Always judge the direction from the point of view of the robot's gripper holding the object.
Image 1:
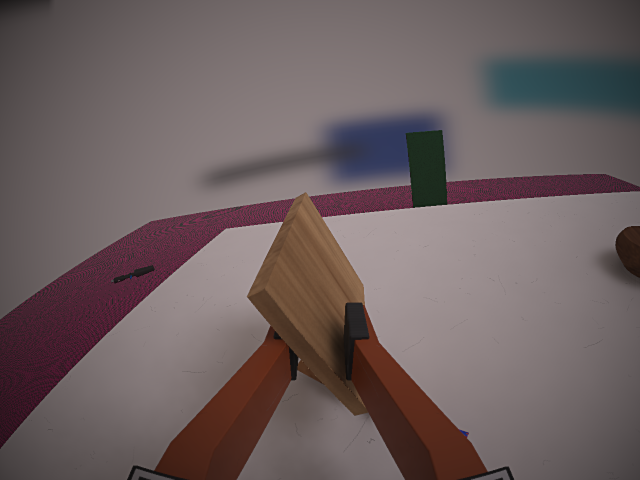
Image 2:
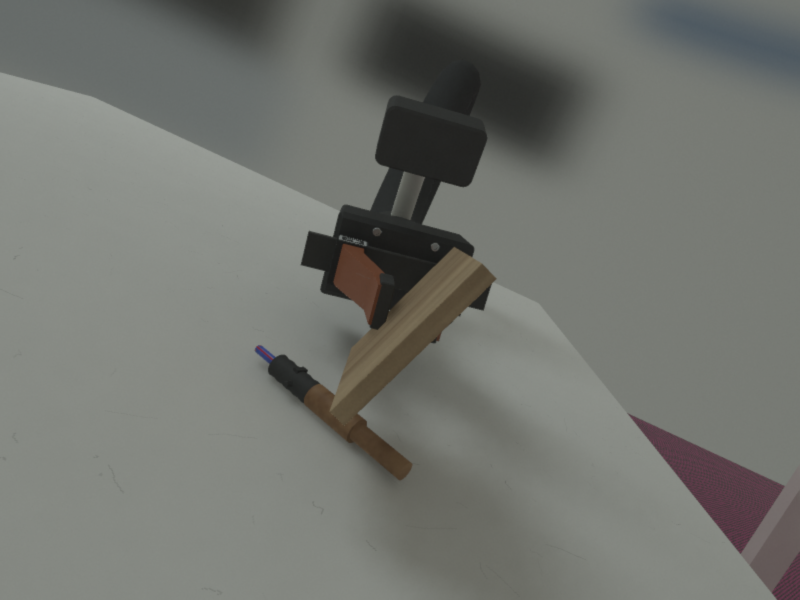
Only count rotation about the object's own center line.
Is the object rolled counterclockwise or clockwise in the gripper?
Counterclockwise

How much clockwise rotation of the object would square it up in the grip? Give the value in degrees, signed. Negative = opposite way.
31
